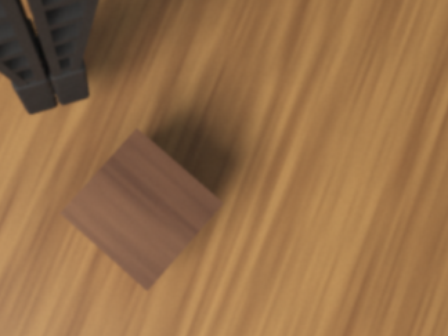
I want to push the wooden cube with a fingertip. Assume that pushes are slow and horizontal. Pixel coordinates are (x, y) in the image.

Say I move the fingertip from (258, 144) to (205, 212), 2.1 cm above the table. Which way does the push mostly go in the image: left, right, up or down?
down

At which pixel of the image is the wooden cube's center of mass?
(139, 212)

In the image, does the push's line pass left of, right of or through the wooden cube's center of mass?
Right of it

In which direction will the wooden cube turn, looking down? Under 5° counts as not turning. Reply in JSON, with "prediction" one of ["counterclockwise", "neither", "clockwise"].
{"prediction": "clockwise"}
